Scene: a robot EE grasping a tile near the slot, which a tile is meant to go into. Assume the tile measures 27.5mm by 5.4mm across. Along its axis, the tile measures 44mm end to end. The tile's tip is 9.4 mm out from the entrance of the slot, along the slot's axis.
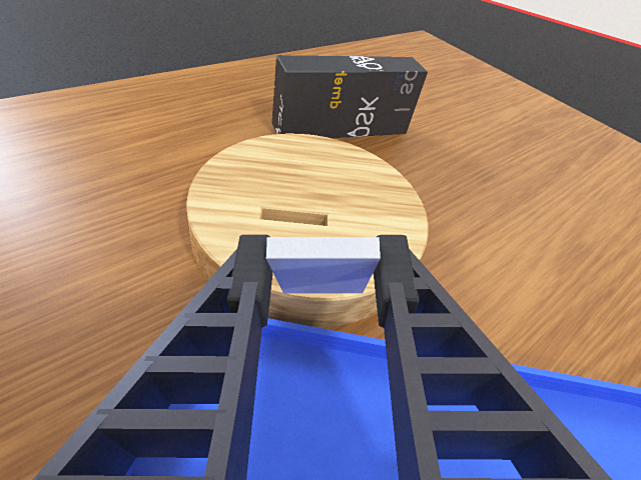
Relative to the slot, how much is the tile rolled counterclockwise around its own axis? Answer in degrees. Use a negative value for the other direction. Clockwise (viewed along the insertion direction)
1
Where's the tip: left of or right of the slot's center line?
right
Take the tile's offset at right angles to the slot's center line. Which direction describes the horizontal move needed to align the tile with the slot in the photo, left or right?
Left
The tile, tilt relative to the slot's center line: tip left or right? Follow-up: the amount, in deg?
right, 5°
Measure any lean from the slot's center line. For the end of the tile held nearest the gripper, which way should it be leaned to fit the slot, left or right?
right
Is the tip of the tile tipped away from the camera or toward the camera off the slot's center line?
away
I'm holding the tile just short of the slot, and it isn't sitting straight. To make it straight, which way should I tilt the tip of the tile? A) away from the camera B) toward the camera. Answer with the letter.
B
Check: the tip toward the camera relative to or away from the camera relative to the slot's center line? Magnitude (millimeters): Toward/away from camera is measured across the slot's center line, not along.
toward, 42.2 mm
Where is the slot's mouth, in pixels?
[294, 216]
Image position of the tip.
[323, 286]
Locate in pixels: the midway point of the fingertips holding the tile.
[323, 249]
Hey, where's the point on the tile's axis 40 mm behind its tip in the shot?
[323, 252]
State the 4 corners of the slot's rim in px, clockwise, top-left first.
[262, 207], [327, 213], [327, 225], [260, 218]
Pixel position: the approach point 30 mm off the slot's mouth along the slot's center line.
[302, 160]
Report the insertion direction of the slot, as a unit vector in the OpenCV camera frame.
[-0.15, 0.67, 0.72]
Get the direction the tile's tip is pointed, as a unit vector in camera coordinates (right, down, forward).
[0.01, 0.32, 0.95]
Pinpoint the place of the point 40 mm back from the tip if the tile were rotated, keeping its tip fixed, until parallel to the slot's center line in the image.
[345, 200]
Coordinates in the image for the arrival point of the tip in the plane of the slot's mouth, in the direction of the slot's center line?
[319, 301]
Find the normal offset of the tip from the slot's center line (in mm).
45.1 mm
